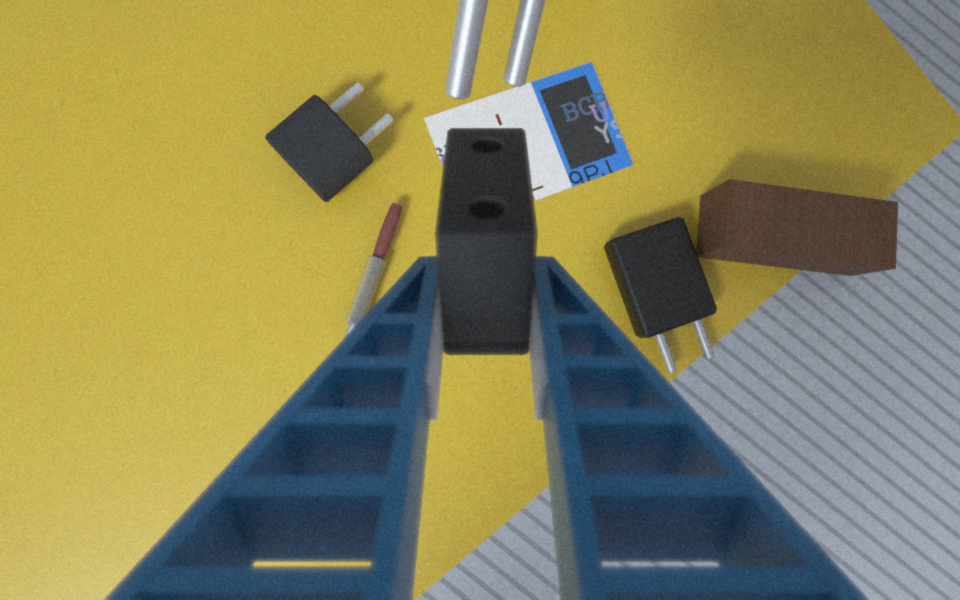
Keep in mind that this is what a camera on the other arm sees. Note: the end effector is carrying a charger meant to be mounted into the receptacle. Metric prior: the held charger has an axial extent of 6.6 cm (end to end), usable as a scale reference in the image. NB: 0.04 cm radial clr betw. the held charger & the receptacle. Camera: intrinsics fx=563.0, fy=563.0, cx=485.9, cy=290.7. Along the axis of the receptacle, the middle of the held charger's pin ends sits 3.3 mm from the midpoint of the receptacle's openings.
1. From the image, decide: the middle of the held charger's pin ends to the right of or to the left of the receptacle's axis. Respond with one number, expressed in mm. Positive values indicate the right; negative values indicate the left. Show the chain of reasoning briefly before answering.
Tip at (487, 89), receptacle at (486, 173)
Gap along the axis ≈ 3.3 mm
Pushed straight in, it lands at (487, 107)
Its miss has a component of 0.7 px to the right
Scale that way ≈ 5.98 px/mm
Offset = 0.7 / 5.98 = 0.1 mm
=> 0.1
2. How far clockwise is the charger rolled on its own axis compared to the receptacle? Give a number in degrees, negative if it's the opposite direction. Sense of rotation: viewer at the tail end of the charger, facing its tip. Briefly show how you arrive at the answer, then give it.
Across its tip, its midline runs from (477, 86) to (496, 93)
Matched to the receptacle, that would run from (475, 87) to (498, 92)
So it's rolled about 34° clockwise
=> 34
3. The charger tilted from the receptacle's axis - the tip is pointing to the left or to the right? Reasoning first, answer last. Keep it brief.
Tip at (487, 89)
10 mm back along its center line: (499, 30)
If it were straight, that would be at (487, 30)
The difference has a component of 12.1 px to the right
At about 5.92 px/mm, that's 12.1 / 5.92 = 2.0 mm
Its tail end leans asin(2.0 / 10) = 12° that way, so its tip points to the left
=> left
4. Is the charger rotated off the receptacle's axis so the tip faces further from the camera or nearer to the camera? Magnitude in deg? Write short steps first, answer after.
If it were straight, the charger would be seen about 69° from end-on
It's seen about 75° from end-on
Its tail end leans 75 - 69 = 6° further from the camera, so its tip points nearer to the camera
=> nearer, 6°
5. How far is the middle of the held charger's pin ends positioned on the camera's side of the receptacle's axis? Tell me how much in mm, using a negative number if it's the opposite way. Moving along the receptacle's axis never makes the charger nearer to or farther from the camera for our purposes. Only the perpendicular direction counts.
-24.3
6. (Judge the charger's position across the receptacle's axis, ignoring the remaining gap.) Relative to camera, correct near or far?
Near
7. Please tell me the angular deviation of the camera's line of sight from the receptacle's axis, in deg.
61°
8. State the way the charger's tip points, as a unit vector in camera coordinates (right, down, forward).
[-0.20, 0.80, 0.56]
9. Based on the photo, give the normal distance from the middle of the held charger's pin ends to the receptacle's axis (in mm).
24.3 mm
